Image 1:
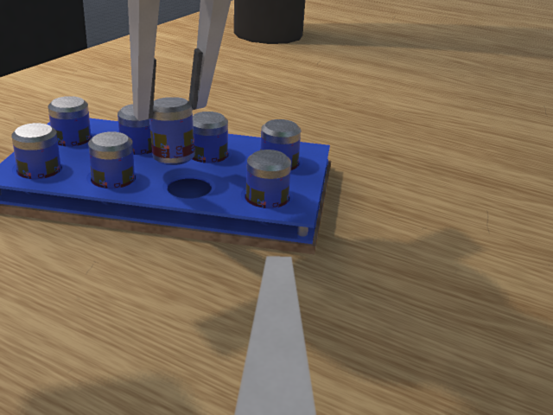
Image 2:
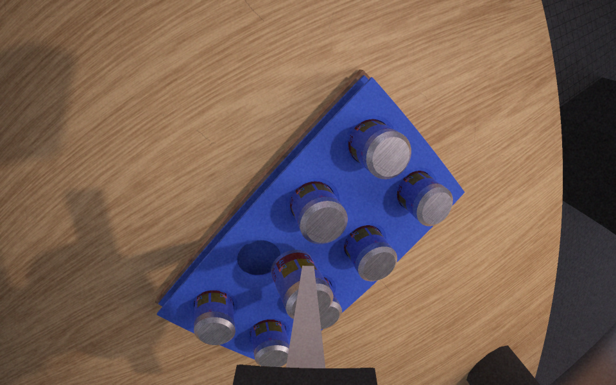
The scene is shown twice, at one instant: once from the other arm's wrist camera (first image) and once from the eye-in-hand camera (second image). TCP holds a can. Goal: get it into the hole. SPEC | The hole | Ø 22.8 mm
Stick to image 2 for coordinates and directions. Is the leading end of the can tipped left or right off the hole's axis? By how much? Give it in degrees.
5° left
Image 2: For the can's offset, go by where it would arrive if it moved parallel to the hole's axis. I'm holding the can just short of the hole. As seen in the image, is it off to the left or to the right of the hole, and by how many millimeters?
To the right, 14.8 mm
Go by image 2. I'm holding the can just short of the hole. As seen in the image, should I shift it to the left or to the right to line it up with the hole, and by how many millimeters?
To the left, 14.8 mm
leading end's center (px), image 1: [174, 158]
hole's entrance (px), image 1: [189, 186]
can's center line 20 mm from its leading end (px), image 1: [171, 122]
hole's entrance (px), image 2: [259, 259]
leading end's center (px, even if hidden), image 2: [291, 265]
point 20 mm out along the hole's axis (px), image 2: [264, 284]
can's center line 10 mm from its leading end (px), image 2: [297, 277]
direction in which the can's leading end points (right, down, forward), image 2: [-0.32, -0.40, 0.86]
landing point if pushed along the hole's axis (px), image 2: [287, 255]
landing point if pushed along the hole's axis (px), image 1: [174, 174]
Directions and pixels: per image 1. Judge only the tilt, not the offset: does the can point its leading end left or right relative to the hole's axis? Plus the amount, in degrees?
3° right
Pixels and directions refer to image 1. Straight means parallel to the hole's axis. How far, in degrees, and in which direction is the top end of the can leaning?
3° to the left
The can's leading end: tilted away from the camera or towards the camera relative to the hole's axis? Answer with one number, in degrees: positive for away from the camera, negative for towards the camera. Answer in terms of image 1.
-5
